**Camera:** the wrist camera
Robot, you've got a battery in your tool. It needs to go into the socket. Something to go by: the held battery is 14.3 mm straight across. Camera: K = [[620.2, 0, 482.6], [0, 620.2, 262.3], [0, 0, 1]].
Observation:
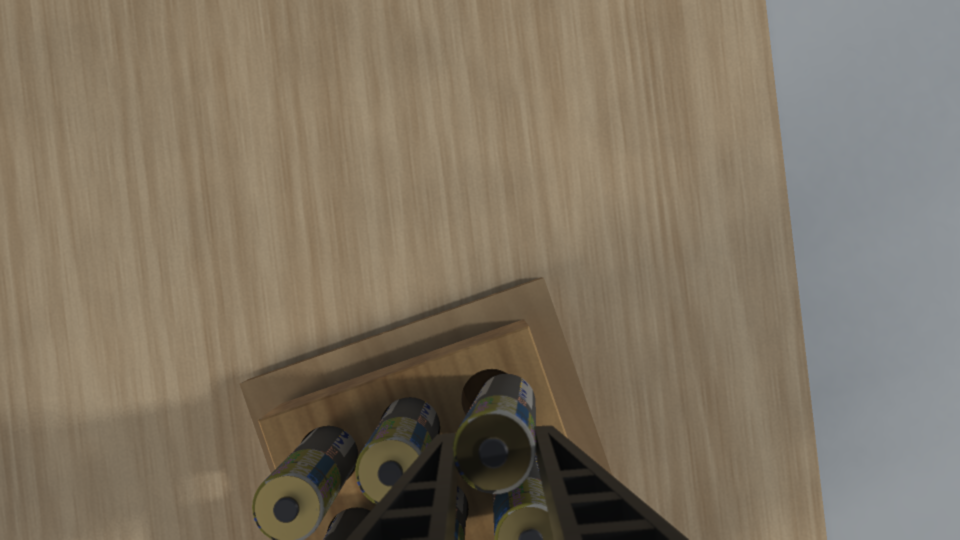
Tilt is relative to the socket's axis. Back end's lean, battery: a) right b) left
b
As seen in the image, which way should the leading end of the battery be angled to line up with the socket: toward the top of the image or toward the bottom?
top
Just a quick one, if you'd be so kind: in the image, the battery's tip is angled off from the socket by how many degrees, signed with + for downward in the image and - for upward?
+3°
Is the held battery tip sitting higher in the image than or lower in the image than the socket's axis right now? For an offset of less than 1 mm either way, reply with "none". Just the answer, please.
none
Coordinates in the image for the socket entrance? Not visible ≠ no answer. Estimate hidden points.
(491, 399)
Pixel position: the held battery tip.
(507, 402)
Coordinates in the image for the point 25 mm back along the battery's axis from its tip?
(501, 422)
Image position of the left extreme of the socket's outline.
(461, 399)
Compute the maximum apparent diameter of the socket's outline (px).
61
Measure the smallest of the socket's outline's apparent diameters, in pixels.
60
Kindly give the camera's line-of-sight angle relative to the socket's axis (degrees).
13
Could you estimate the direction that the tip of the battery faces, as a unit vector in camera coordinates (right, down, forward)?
[0.08, 0.05, 0.99]
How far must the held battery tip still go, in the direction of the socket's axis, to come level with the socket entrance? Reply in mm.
Unclear when looking along the axis: probably 0 to 12 mm. A look from the side would help.
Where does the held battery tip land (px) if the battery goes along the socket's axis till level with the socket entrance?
(506, 401)
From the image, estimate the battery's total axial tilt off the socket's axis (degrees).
6
